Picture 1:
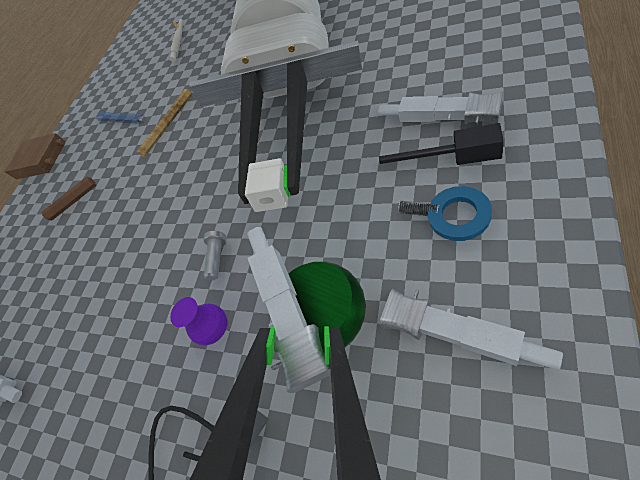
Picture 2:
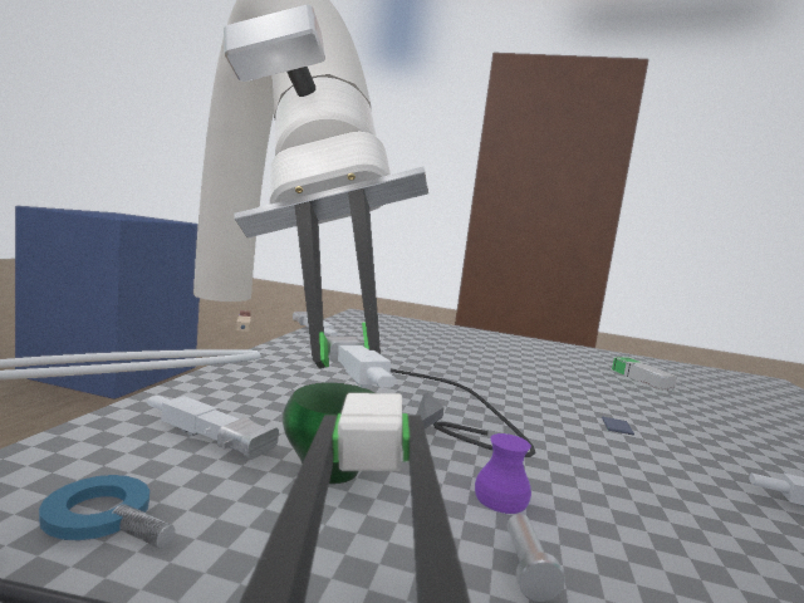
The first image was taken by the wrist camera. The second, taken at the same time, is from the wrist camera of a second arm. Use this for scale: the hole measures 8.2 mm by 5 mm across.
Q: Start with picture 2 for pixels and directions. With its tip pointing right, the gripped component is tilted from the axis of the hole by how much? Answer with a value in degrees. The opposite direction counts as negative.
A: 20
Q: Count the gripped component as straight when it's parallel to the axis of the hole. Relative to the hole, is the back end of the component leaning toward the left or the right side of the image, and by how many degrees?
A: Toward the left side, 20 degrees
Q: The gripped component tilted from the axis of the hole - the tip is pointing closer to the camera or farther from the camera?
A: closer
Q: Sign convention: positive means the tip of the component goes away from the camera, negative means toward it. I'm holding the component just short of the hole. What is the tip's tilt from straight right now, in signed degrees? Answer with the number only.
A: -10
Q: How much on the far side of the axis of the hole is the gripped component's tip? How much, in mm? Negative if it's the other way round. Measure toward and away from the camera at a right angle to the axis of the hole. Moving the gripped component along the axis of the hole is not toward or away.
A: -3.7
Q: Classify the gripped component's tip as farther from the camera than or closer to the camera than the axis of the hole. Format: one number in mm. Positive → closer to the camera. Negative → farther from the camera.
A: 3.7
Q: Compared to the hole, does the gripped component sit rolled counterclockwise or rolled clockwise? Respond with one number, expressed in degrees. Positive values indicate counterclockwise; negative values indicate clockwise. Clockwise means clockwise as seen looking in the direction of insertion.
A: 5
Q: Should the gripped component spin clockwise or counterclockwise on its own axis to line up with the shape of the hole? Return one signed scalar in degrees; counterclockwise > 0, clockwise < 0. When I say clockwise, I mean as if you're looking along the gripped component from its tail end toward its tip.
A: -5
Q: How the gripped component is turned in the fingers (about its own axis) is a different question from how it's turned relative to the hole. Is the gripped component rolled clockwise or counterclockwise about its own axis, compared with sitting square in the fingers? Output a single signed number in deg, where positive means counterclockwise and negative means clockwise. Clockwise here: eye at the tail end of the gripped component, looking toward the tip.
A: 18
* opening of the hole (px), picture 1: (266, 200)
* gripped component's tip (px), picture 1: (254, 231)
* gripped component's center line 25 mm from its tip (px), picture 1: (270, 271)
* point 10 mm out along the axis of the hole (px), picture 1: (265, 215)
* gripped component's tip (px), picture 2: (386, 381)
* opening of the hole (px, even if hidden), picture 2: (374, 414)
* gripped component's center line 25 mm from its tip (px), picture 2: (368, 367)
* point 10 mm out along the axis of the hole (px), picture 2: (376, 402)
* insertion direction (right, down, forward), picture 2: [-0.01, 0.22, -0.98]
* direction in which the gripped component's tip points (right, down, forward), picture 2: [0.35, 0.09, -0.93]
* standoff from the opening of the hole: 22.1 mm
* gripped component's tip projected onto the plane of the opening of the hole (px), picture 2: (384, 405)
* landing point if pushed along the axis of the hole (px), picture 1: (258, 197)
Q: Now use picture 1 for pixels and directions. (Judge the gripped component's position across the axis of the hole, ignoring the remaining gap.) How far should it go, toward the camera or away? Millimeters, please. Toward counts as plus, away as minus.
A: -1.7 mm
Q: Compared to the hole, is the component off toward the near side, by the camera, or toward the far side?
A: Toward the near side, 1.7 mm.
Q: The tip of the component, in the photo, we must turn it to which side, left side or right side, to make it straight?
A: right
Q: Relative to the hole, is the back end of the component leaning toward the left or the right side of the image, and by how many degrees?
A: Toward the right side, 22 degrees
